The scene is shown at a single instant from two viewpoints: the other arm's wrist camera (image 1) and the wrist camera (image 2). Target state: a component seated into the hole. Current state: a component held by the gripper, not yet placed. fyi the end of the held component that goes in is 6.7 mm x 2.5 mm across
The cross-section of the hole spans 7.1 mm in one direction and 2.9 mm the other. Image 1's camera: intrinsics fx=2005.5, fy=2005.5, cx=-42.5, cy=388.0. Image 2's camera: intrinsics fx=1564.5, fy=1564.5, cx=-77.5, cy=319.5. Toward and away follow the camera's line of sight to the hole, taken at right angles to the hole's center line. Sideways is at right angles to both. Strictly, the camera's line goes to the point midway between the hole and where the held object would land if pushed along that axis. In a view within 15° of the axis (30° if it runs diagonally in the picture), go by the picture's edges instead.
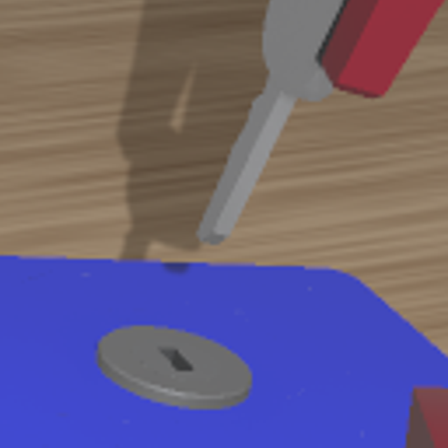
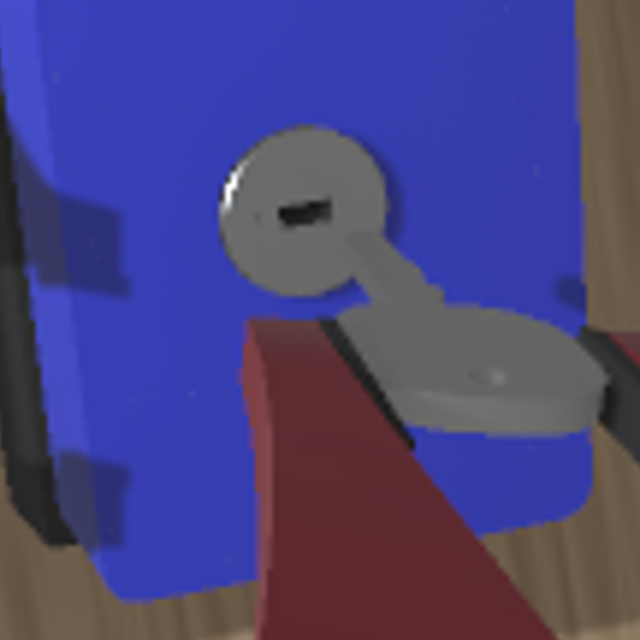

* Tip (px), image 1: [206, 239]
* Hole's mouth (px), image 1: [176, 359]
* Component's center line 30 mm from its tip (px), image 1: [299, 49]
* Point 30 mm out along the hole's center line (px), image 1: [226, 161]
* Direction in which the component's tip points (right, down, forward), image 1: [-0.34, 0.79, 0.52]
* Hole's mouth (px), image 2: [306, 213]
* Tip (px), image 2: [364, 240]
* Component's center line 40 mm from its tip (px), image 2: [471, 376]
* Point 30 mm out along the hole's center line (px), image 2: [407, 259]
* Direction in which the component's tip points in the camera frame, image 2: [0.01, -0.37, 0.93]
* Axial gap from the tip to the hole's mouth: 19 mm
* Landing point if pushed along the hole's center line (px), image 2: [305, 213]
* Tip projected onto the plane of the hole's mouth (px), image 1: [176, 359]
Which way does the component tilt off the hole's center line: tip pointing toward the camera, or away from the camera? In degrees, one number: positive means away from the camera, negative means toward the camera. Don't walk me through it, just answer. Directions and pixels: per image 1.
5
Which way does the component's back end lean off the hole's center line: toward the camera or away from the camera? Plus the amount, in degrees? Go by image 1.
Toward, 5 deg
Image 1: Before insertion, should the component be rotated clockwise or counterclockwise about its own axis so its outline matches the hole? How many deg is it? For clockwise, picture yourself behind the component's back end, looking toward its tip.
Can't tell exactly from this view: somewhere between 14 deg clockwise and 15 deg counterclockwise. A closer look or another angle would help.
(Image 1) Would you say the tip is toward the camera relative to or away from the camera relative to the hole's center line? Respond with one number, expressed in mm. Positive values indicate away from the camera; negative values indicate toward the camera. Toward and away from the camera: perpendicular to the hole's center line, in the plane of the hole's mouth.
0
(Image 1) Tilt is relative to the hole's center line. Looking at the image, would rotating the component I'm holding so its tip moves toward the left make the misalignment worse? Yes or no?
Yes
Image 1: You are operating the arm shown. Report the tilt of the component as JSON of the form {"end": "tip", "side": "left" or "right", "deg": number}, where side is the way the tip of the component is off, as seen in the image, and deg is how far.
{"end": "tip", "side": "left", "deg": 11}
